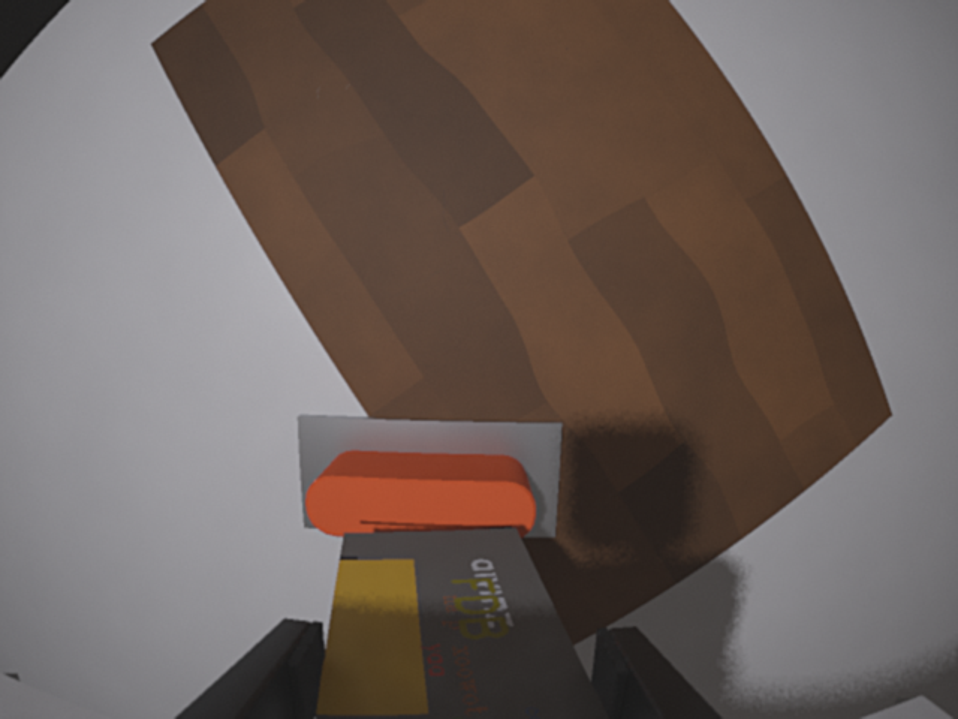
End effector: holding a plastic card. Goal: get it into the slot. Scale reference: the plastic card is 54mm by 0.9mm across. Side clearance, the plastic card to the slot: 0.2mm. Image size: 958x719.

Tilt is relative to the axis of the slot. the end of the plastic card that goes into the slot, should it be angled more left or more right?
right
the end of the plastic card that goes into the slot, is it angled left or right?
left
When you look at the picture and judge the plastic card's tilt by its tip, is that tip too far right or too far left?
The tip is too far left.
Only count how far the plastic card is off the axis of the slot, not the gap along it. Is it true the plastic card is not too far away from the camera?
Yes
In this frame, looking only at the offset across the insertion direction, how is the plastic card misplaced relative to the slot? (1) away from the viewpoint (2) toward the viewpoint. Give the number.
2
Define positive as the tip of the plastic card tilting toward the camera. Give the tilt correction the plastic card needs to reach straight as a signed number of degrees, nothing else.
-2.0
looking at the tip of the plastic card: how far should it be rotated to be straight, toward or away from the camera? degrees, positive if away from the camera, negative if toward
+2.0°
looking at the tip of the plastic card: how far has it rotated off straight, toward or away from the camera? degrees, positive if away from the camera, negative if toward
-2.0°
